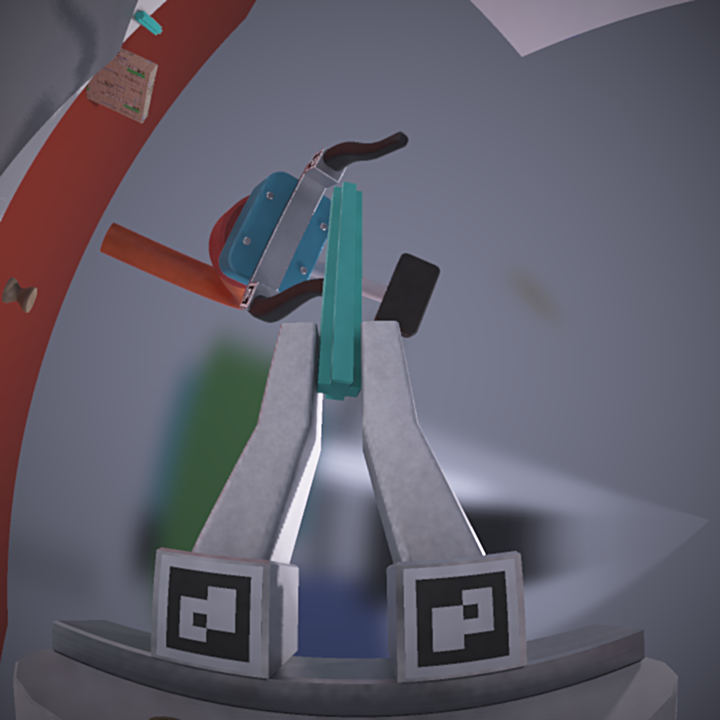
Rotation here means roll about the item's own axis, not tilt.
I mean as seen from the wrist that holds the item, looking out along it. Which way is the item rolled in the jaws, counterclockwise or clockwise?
Clockwise
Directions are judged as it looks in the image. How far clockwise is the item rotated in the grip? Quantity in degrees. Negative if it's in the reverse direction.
15
